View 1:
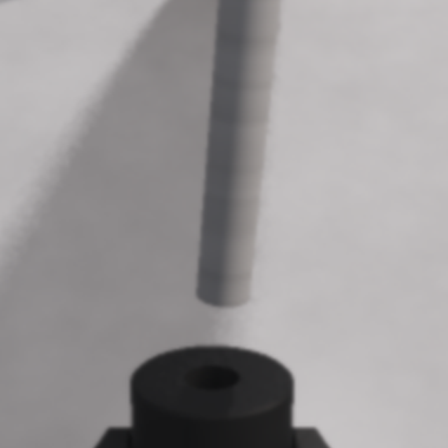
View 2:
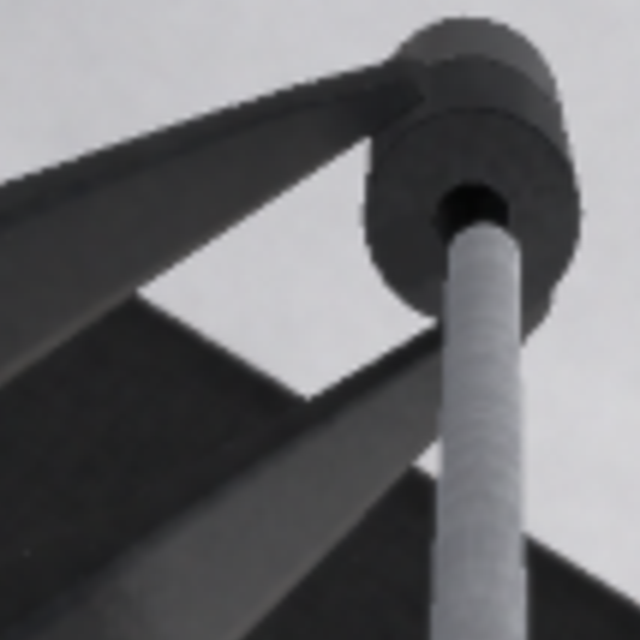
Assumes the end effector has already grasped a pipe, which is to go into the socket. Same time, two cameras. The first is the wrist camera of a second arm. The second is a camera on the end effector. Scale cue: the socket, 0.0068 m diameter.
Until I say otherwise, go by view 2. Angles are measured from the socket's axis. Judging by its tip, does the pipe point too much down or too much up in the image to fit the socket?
up
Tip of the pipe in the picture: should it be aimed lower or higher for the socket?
lower
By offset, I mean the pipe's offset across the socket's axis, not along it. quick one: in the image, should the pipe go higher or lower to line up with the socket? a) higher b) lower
a
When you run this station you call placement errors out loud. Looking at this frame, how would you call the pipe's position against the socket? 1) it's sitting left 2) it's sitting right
2
